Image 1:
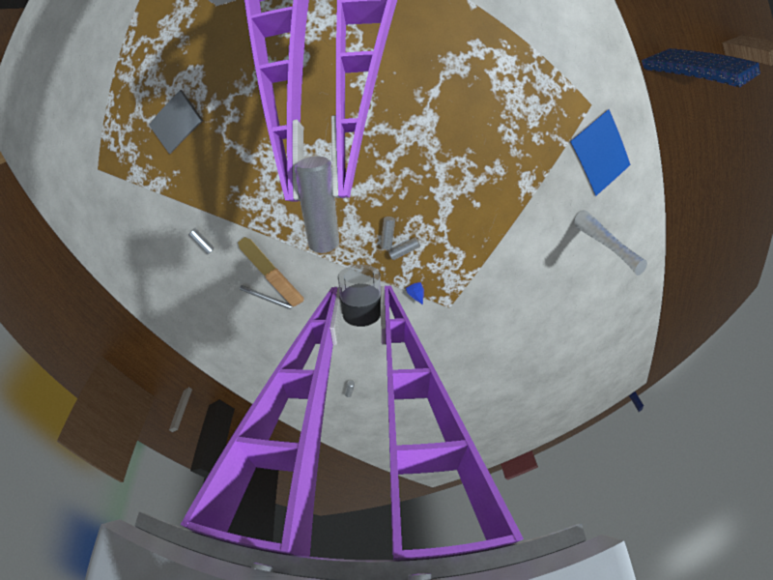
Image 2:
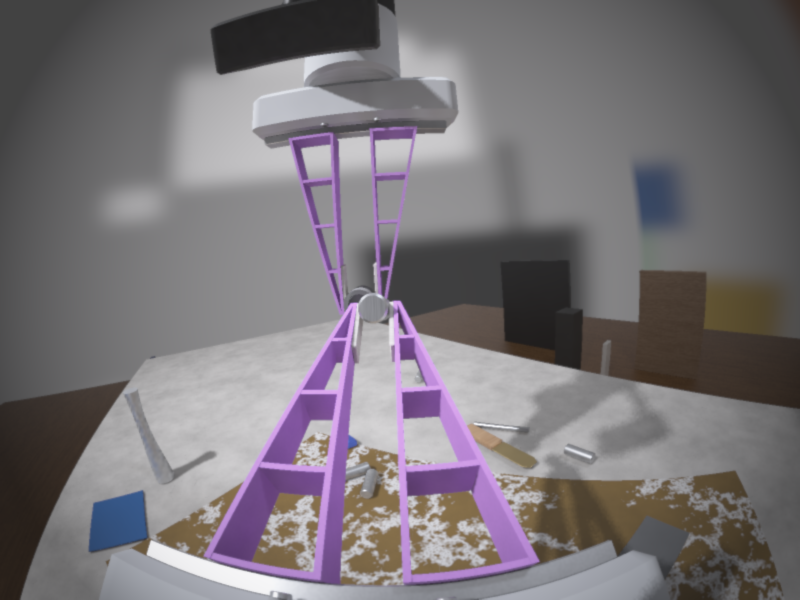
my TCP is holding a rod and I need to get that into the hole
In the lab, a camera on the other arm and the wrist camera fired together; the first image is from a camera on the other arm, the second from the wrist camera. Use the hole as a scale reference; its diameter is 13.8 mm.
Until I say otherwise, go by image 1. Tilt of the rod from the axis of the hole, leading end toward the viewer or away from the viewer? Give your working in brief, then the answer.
If it were straight, the rod would be seen about 64° from end-on
It's seen about 53° from end-on
Its tail end leans 64 - 53 = 11° toward the viewer, so its leading end points away from the viewer
So: away
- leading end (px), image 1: (324, 244)
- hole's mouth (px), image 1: (358, 275)
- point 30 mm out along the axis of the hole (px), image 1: (354, 214)
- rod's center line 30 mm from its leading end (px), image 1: (315, 182)
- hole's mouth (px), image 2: (358, 305)
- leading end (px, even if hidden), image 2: (380, 309)
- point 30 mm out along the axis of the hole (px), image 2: (351, 314)
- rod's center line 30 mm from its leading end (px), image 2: (374, 308)
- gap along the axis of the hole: 16.4 mm
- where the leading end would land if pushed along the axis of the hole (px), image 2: (381, 304)
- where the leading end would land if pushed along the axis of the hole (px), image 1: (328, 276)

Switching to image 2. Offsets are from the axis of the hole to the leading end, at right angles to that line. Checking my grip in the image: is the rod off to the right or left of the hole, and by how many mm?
Right, 14.3 mm

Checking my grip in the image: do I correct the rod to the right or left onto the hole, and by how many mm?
Left, 14.3 mm
